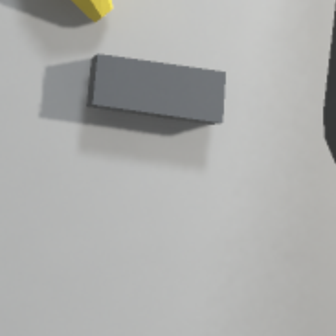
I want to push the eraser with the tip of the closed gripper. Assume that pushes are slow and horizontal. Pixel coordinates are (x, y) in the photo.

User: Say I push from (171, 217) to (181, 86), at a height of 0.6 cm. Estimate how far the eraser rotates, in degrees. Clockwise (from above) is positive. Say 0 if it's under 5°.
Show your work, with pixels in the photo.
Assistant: In the photo, it goes mostly up.
The center of mass is at (155, 89).
The push's line passes right of the center of mass.
Pushing up, right of the center of mass, turns it counterclockwise.
Answer: -29
